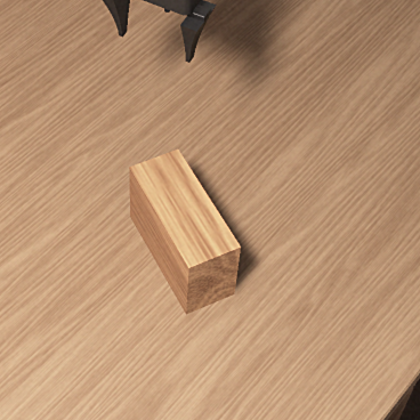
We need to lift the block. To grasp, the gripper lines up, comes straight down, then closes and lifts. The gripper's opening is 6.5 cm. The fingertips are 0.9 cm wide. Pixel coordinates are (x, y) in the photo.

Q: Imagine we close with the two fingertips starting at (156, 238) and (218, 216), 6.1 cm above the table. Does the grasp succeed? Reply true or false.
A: true
